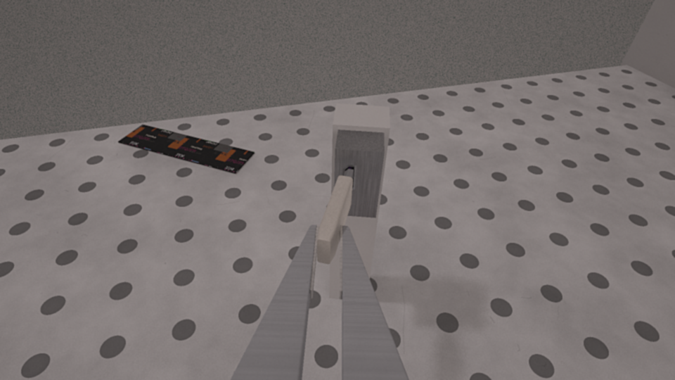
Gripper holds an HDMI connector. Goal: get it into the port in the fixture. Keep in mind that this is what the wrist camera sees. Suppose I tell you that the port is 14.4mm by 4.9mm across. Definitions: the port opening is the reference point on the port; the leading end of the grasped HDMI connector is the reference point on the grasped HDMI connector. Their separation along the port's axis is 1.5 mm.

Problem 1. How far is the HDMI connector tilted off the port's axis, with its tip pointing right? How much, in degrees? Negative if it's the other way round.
9
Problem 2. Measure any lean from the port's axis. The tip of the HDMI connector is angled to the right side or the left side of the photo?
It is angled to the right side.
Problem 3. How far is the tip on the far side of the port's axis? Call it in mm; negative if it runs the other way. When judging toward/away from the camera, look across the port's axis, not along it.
0.1
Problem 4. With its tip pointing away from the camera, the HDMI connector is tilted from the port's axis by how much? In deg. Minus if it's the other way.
0
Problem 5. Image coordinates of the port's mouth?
(349, 177)
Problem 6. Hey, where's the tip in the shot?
(348, 179)
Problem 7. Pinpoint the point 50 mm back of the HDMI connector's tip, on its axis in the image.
(323, 251)
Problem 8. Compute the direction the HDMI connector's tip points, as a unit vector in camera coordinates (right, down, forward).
[0.23, -0.64, 0.74]
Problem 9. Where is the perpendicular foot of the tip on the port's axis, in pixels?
(348, 179)
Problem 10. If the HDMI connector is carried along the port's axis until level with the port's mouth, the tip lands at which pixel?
(349, 177)
